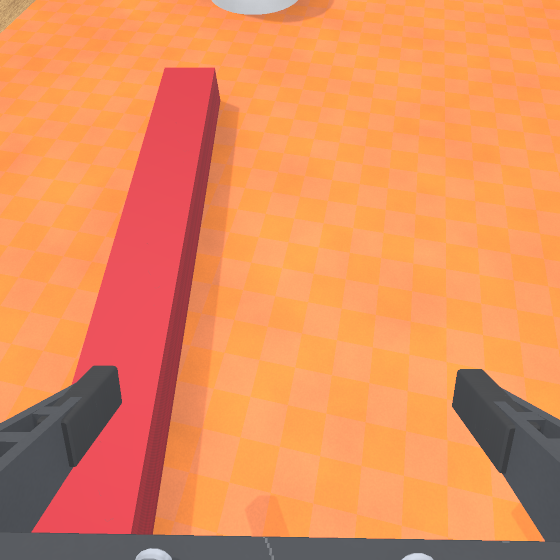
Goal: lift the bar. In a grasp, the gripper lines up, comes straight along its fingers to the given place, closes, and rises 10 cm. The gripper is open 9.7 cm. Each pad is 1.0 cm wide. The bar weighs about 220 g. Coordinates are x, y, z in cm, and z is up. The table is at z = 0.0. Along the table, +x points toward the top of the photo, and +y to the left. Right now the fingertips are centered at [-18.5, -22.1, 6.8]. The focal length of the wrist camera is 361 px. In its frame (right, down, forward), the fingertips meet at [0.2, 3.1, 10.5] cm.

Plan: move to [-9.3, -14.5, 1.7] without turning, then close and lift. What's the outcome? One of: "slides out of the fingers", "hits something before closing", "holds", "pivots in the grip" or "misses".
holds

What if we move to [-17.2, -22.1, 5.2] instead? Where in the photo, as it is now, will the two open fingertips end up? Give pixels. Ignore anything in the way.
[146, 358] and [426, 361]

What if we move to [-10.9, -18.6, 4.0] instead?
[103, 233] and [312, 234]
